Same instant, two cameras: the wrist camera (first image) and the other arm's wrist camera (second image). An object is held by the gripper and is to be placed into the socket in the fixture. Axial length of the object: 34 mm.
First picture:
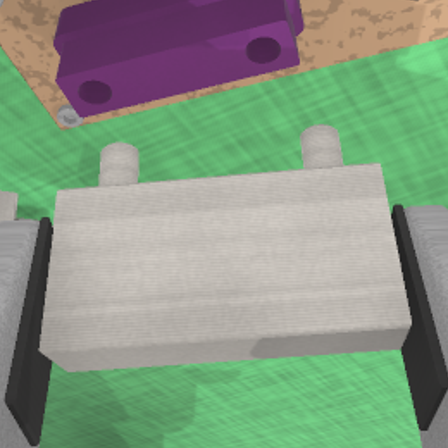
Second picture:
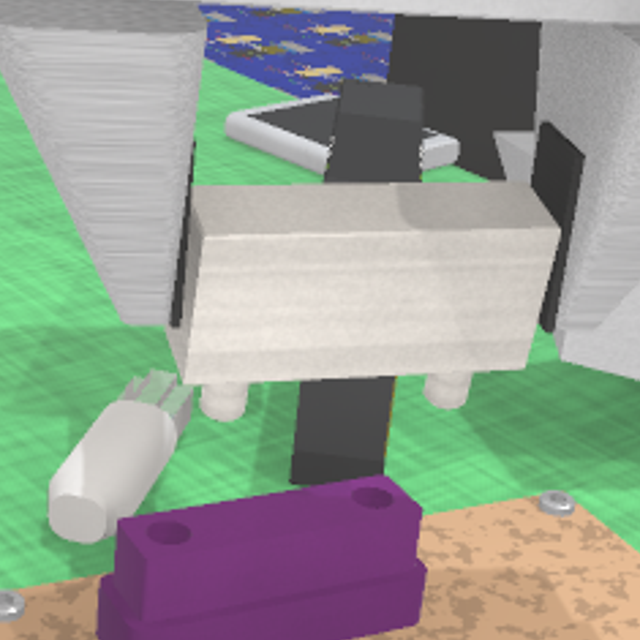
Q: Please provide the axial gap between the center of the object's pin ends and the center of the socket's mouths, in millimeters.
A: 18.0 mm
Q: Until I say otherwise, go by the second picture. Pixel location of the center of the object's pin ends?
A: [335, 404]
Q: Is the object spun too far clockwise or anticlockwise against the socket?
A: clockwise
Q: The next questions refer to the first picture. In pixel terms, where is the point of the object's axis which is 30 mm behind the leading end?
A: [226, 325]
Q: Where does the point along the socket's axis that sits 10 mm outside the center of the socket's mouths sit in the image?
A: [175, 110]
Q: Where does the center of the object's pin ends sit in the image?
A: [218, 141]
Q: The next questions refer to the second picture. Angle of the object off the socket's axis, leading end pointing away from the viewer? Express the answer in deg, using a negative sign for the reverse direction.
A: +10.9
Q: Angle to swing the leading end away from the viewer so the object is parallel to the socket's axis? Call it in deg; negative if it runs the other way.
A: -10.9
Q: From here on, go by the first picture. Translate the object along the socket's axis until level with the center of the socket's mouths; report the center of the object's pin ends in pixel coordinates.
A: [216, 68]
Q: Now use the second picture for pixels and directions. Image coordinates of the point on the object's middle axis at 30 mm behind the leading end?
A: [369, 229]
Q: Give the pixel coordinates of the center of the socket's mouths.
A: [273, 514]
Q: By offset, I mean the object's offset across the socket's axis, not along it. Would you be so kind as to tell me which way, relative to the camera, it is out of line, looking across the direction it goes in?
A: Away from the camera
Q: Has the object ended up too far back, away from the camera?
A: Yes
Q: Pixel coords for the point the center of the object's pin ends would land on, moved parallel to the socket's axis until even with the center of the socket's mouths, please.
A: [321, 511]
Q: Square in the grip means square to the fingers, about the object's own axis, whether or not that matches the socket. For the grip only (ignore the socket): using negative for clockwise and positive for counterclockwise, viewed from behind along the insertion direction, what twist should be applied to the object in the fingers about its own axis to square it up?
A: -5.4°
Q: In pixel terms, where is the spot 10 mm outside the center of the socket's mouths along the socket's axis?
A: [280, 455]
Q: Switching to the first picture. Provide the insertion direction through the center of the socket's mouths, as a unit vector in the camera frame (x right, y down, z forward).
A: [-0.03, -0.67, 0.74]
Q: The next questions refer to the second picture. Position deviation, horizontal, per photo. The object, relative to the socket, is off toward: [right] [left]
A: Right
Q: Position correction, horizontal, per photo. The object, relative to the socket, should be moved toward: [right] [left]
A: Left
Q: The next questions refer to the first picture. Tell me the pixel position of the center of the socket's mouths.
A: [177, 72]
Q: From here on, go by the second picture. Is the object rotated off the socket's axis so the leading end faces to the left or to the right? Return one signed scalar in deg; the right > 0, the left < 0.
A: -3.3
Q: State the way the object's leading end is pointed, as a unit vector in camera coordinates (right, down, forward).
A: [-0.14, 0.81, 0.57]
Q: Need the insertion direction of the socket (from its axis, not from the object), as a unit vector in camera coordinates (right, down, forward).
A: [-0.09, 0.91, 0.40]
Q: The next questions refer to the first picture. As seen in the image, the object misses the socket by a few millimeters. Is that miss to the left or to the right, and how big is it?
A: To the right, 7.5 mm
